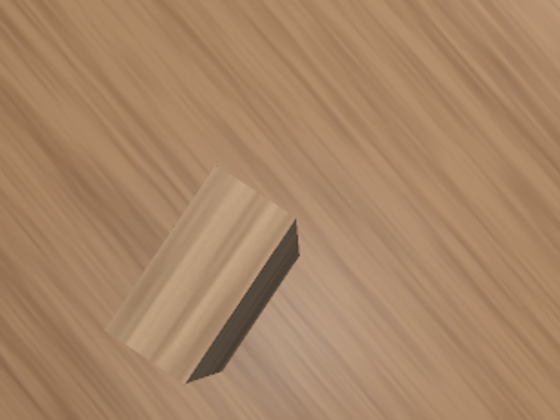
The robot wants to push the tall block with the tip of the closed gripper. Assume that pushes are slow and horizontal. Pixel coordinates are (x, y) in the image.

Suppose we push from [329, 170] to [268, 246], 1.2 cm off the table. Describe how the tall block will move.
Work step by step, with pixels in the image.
In the image, it goes mostly down.
The center of mass is at [219, 286]. Projected to the push's height, it's at [230, 292].
The push's line passes through the center of mass.
Pushing down, through the center of mass, slides it with almost no turn.
Answer: It slides along with almost no turn.
